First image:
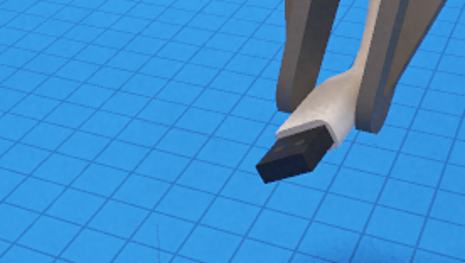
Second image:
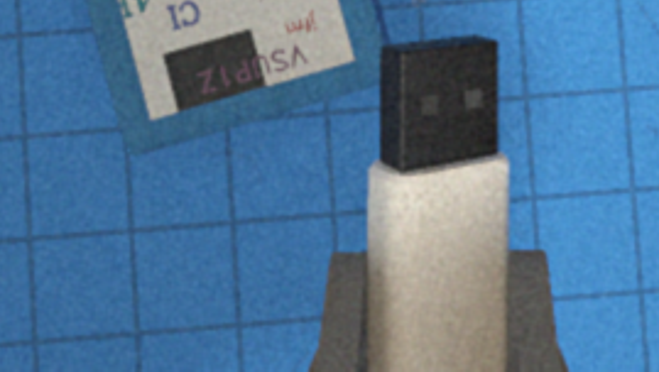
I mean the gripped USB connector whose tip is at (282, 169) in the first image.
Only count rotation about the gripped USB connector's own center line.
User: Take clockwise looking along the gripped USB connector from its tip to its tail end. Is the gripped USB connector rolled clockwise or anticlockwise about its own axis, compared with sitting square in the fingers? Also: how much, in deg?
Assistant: Anticlockwise, 32 degrees
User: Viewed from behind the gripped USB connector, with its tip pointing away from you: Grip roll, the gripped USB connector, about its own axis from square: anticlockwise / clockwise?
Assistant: Clockwise
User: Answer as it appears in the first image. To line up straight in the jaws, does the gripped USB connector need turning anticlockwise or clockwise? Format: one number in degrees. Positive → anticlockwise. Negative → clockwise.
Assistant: -32
